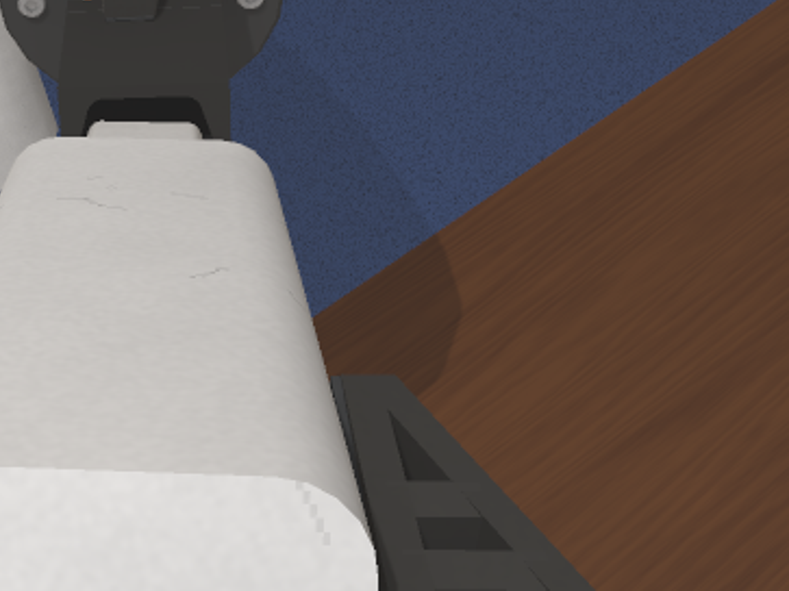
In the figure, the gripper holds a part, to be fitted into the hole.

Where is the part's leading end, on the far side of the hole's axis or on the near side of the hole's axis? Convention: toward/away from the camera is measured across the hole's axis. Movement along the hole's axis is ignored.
Near side

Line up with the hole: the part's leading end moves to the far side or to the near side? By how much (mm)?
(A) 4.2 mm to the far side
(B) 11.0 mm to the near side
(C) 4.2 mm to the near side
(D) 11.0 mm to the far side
A

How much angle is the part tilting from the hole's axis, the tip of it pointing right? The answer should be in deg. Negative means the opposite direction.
1

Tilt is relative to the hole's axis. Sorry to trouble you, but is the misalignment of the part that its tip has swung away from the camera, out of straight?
Yes

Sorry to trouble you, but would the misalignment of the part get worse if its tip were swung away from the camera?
Yes

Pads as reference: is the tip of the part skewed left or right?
Right

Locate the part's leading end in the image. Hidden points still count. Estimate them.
(144, 155)

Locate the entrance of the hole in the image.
(145, 130)

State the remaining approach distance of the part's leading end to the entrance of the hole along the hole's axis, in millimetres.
12.3 mm

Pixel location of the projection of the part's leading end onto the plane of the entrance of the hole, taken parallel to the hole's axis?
(144, 101)

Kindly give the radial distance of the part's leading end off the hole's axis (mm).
4.2 mm
